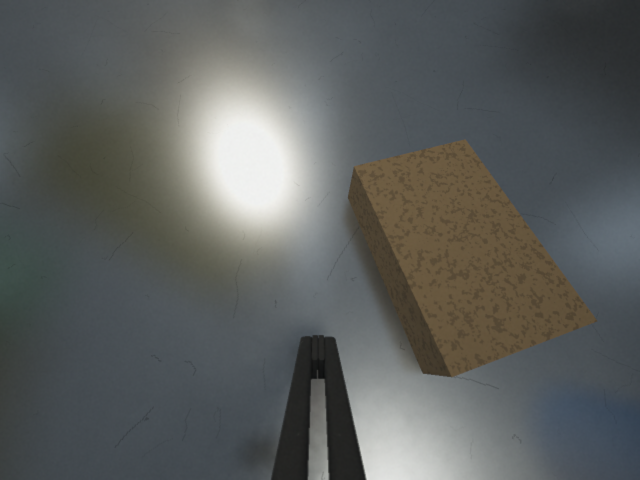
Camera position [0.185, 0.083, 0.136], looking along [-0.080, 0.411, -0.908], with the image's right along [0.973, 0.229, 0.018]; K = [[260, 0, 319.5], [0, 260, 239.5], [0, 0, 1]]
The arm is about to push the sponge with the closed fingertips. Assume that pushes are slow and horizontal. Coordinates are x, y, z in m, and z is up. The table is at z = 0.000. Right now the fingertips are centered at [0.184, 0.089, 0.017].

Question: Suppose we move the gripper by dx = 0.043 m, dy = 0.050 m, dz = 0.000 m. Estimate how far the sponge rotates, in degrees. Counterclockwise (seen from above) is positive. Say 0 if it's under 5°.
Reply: 0

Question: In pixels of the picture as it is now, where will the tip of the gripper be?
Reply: [427, 259]

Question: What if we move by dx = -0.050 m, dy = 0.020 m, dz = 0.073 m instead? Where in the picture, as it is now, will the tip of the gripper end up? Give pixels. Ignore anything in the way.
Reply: [123, 172]

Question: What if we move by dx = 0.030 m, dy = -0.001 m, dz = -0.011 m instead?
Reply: [381, 363]

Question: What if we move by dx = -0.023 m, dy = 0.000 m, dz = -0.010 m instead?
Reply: [269, 332]
